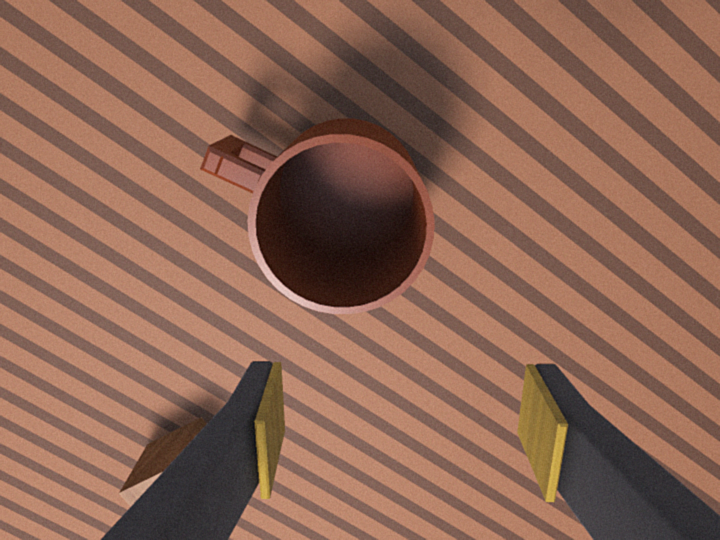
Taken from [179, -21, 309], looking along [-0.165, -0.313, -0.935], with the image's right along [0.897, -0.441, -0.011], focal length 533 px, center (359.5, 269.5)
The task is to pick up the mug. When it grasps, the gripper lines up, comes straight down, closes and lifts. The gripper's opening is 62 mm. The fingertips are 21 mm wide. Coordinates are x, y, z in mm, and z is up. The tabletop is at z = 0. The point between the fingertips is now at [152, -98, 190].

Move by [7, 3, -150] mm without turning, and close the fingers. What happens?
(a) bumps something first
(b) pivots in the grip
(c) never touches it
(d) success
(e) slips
d

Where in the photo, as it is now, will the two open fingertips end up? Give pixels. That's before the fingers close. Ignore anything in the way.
[334, 220] and [453, 221]

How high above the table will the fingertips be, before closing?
39 mm

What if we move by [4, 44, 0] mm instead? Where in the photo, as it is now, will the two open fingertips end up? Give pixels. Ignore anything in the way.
[208, 247] and [473, 248]

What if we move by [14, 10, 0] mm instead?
[312, 347] and [558, 349]

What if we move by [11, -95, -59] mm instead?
[436, 478] and [585, 480]

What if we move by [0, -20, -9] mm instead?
[321, 430] and [536, 432]
